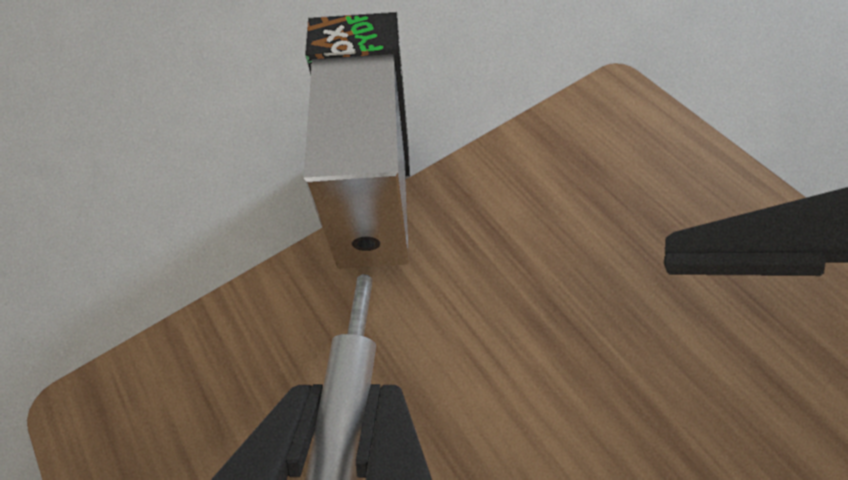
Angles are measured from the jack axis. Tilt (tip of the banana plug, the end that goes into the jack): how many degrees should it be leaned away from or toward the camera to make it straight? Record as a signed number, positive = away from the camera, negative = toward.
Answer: -1.8°

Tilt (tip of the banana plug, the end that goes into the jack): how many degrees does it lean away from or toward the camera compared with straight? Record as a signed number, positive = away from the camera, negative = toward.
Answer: 1.8°

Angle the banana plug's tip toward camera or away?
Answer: toward

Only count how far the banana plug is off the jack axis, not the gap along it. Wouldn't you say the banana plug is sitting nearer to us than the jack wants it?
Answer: No

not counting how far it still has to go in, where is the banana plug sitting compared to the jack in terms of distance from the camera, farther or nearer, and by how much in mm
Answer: farther, 6.8 mm

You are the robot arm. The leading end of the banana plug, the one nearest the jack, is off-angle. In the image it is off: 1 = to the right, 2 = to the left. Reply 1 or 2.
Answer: 1

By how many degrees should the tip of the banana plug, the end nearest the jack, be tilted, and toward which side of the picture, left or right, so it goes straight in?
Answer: 8.4° to the left

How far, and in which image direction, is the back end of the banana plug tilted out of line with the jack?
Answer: 8.4° to the left
